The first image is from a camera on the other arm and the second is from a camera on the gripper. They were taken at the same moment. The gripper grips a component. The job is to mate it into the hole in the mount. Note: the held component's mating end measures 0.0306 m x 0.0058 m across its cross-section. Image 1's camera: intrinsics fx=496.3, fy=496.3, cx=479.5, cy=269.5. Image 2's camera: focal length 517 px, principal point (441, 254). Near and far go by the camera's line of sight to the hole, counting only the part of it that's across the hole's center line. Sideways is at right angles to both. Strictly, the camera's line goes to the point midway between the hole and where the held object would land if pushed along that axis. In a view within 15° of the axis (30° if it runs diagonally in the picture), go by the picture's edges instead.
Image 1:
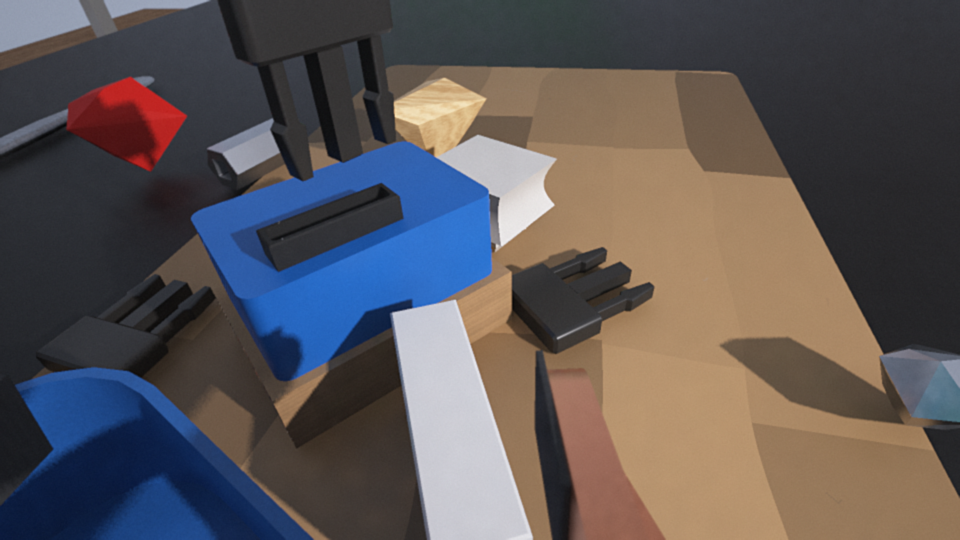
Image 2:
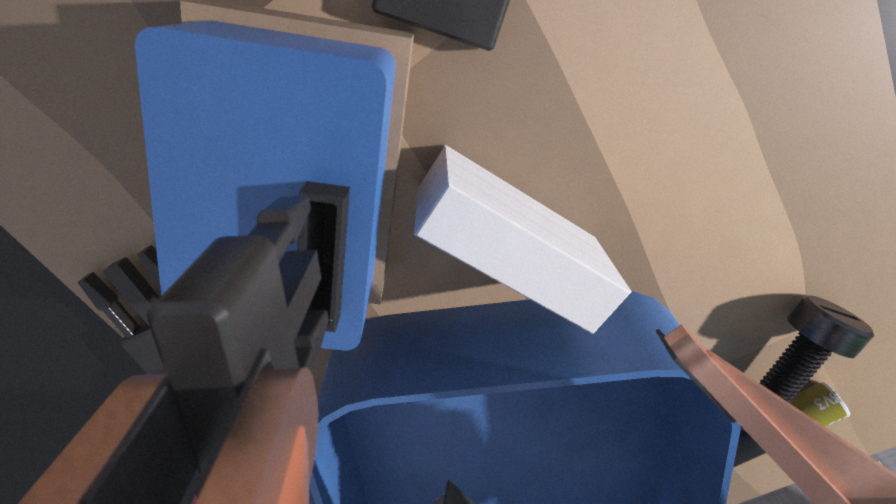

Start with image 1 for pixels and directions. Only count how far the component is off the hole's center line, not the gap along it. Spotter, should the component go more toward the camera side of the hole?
Yes

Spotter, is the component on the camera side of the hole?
No

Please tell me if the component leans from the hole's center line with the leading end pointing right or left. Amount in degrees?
left, 1°

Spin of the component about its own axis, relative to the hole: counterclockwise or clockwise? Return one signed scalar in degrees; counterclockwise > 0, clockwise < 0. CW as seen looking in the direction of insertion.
11

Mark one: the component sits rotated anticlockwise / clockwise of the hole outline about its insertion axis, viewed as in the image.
anticlockwise
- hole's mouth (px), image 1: (330, 211)
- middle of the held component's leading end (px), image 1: (346, 156)
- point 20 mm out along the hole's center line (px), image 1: (309, 134)
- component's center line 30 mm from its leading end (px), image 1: (315, 19)
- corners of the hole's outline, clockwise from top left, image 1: (263, 229), (379, 185), (392, 194), (272, 241)
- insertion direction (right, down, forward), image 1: [0.05, 0.78, 0.63]
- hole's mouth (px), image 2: (318, 267)
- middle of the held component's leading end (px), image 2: (304, 263)
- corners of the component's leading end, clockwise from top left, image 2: (276, 196), (308, 195), (328, 322), (300, 323)
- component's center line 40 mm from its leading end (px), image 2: (230, 407)
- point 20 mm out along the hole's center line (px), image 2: (297, 318)
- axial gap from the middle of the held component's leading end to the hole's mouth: 12.0 mm
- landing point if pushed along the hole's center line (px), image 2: (316, 237)
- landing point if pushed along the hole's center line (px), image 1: (356, 200)

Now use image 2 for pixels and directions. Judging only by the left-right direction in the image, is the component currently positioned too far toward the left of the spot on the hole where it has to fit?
Yes
